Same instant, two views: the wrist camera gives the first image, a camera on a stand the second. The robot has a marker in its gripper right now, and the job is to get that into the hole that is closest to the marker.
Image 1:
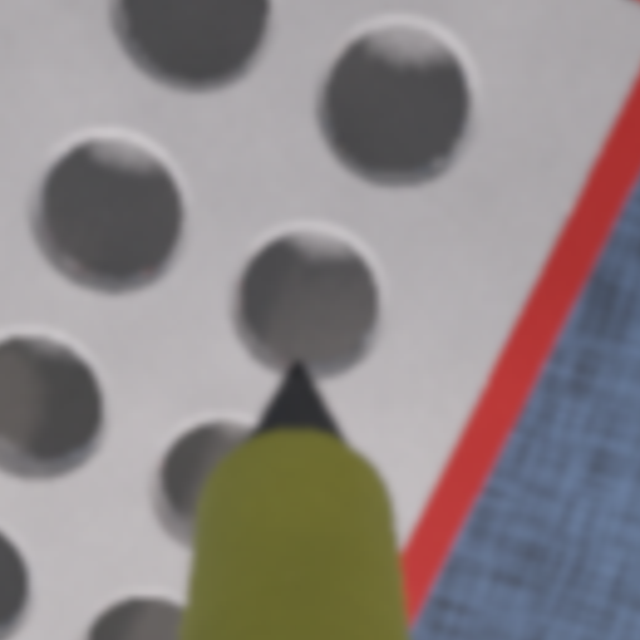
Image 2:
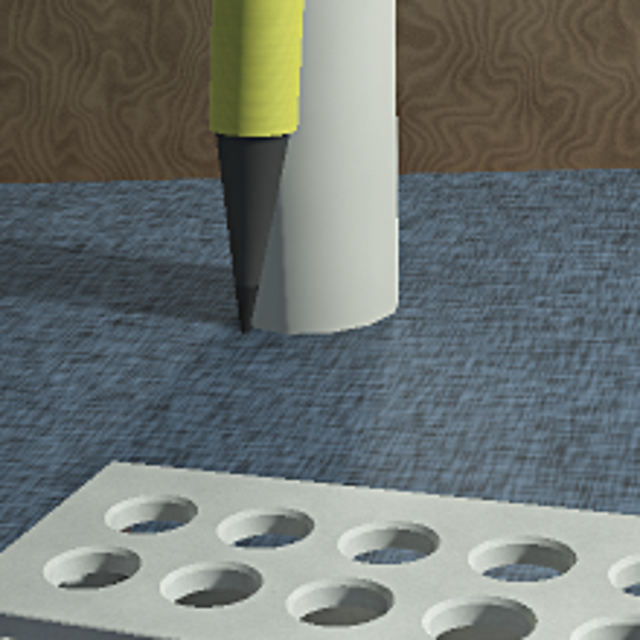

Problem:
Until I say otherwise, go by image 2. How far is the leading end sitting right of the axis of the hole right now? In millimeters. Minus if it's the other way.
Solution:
-1.7

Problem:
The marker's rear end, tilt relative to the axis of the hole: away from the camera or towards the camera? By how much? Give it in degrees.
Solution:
Away, 1°
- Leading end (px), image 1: (297, 367)
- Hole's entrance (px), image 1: (308, 303)
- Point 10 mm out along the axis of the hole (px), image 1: (306, 318)
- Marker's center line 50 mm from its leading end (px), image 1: (295, 578)
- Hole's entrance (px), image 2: (265, 527)
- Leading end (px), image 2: (245, 332)
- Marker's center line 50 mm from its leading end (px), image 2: (255, 69)
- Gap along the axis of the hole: 43.1 mm
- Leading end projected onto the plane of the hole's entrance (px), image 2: (257, 528)
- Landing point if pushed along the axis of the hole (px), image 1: (308, 290)
